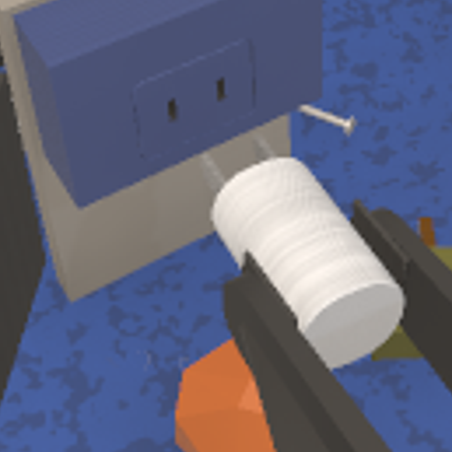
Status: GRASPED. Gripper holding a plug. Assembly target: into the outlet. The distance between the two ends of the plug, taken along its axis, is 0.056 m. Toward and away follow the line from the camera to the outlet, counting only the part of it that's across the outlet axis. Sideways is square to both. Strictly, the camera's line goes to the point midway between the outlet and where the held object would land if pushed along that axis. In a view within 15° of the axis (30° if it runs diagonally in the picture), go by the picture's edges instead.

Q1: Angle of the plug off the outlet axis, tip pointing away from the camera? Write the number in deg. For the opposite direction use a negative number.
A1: 8
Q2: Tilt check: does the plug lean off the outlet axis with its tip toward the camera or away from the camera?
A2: Away
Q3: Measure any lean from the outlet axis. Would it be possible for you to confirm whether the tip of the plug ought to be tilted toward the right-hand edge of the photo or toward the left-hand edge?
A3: It ought to be tilted toward the left-hand edge.
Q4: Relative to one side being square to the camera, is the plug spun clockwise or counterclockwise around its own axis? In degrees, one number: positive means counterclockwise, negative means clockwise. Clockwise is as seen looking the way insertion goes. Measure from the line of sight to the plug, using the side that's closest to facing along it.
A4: -22
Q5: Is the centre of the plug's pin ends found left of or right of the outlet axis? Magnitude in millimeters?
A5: Left, 2 mm
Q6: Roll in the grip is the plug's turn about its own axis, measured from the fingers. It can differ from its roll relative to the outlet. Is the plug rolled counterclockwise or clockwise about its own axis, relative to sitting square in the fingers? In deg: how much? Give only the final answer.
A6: Counterclockwise, 1°
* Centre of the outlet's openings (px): (196, 100)
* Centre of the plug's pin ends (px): (230, 153)
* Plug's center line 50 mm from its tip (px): (338, 307)
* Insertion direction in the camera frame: [-0.54, -0.53, 0.65]
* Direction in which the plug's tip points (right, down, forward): [-0.46, -0.48, 0.75]
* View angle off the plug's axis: 45°
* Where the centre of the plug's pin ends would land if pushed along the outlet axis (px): (191, 105)
